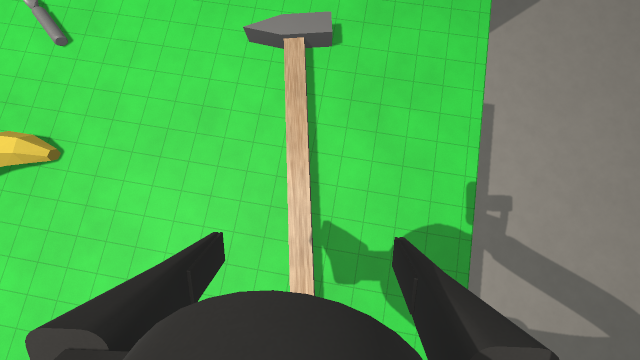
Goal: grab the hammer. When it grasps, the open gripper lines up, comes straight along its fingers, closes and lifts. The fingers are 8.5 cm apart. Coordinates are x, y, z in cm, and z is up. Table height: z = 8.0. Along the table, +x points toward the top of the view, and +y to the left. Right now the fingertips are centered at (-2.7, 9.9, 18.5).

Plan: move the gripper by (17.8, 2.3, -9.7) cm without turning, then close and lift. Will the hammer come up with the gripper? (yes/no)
yes

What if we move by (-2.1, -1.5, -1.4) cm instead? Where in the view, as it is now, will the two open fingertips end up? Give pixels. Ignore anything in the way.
(258, 285) and (416, 290)

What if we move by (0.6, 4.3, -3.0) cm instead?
(174, 232) and (310, 236)
